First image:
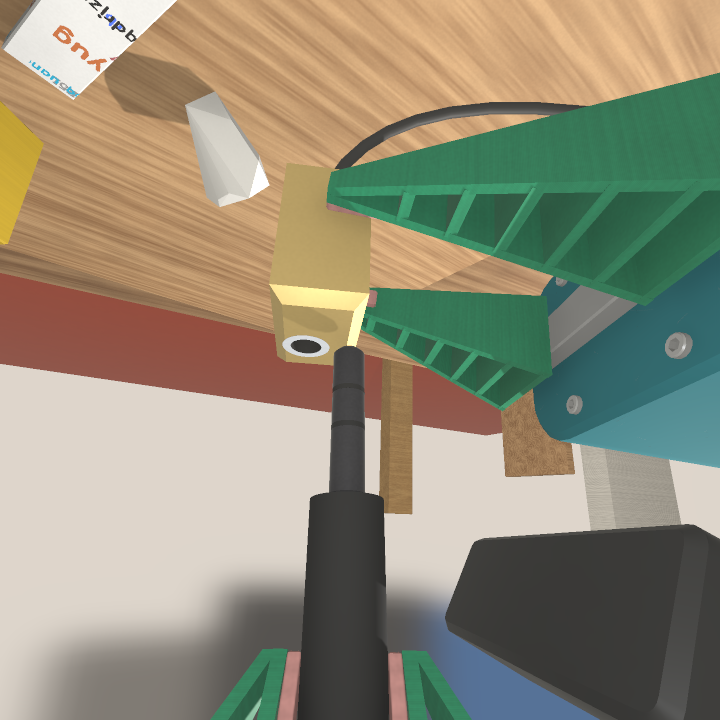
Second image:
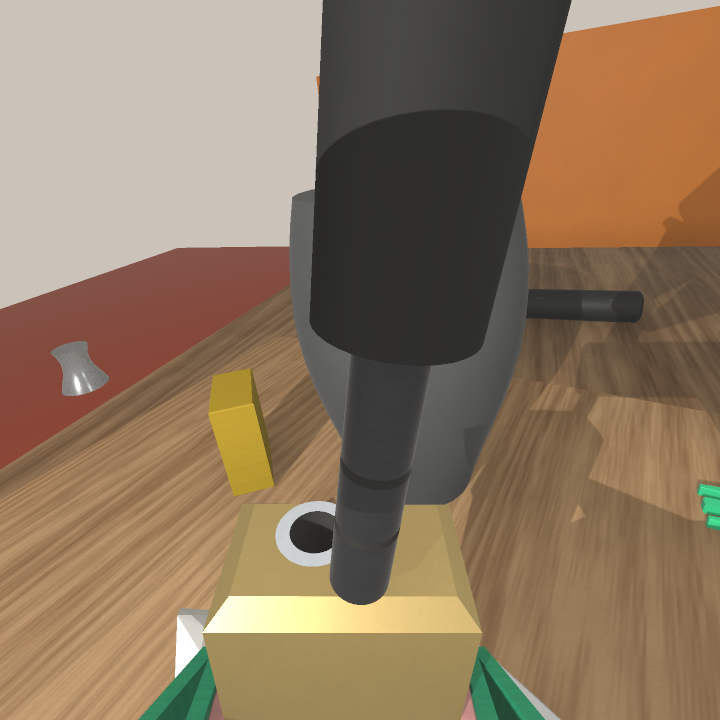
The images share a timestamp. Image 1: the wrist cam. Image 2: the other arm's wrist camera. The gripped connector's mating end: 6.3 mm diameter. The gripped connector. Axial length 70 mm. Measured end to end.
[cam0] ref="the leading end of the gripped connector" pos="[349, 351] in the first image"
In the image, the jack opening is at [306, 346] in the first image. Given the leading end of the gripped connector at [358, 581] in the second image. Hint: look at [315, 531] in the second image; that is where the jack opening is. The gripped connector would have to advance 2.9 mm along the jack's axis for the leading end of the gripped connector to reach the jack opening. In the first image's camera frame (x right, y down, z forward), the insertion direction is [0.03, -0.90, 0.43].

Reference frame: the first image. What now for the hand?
Swing the gripped connector's back end 4° farther from the camera, pivoting on its tip. Move the gripped connector 9 mm left and 5 mm farther from the camera. Then guide it straight in.
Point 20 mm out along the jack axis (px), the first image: [297, 435]
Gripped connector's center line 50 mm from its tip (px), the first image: [344, 637]
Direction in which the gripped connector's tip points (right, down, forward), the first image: [0.00, -0.87, 0.49]
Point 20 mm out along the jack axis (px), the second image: [310, 399]
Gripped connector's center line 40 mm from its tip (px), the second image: [417, 177]
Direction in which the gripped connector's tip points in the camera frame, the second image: [-0.09, 0.88, 0.47]
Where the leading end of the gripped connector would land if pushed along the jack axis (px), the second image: [358, 599]
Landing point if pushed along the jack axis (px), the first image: [349, 338]

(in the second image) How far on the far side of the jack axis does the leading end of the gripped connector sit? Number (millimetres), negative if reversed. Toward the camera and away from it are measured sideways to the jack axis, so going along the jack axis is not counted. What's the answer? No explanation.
-9

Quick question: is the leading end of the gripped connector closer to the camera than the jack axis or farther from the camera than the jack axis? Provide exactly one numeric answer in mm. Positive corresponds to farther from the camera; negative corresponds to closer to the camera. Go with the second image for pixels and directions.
-9
